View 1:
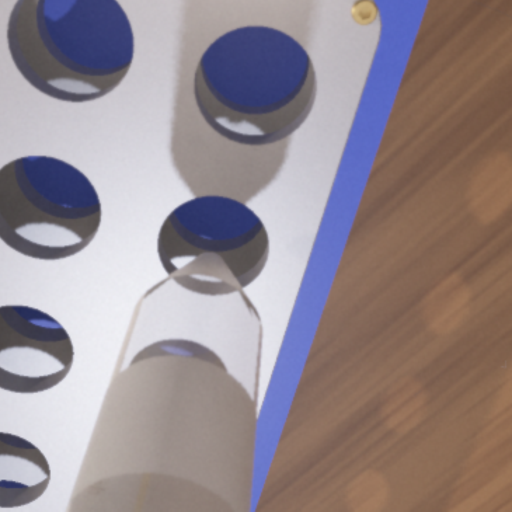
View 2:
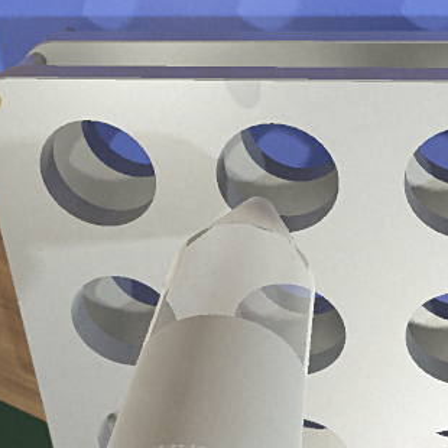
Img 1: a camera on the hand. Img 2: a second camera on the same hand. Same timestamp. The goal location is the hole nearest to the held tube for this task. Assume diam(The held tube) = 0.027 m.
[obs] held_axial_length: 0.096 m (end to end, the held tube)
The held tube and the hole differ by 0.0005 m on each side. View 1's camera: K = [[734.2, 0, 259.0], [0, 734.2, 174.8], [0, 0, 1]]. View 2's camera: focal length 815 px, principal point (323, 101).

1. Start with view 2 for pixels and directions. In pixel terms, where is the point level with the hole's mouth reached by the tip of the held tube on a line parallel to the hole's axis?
(269, 181)
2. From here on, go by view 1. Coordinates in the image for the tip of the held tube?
(209, 264)
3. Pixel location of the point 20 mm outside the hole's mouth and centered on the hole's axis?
(209, 289)
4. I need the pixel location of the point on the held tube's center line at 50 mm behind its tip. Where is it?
(177, 424)
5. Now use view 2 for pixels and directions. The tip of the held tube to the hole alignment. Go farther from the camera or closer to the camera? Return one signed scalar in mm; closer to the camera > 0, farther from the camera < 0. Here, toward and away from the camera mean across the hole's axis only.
1.2
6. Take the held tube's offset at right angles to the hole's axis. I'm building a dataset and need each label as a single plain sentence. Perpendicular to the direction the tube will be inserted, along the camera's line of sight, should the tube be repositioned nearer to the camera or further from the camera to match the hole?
It should be repositioned nearer to the camera.
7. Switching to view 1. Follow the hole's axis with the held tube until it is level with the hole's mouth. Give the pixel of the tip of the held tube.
(212, 240)
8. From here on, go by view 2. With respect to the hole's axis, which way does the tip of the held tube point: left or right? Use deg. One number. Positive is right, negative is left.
-5.4
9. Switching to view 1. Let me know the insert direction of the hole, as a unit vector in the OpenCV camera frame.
[-0.01, -0.38, 0.93]
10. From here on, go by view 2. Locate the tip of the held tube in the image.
(258, 210)
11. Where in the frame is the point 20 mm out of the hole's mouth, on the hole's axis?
(258, 228)
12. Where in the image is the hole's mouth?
(277, 179)
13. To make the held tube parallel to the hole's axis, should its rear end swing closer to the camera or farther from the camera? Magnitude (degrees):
Closer, 0.3°
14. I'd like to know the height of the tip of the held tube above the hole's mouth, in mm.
12.1 mm
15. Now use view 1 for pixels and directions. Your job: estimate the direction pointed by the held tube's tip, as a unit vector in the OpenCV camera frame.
[0.05, -0.44, 0.90]
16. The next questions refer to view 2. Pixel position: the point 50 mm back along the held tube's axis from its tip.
(219, 390)
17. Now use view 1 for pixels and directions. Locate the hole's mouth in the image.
(213, 247)
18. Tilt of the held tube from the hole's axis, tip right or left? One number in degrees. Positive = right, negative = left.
3.0
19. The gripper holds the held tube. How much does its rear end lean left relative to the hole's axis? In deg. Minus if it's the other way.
3.0
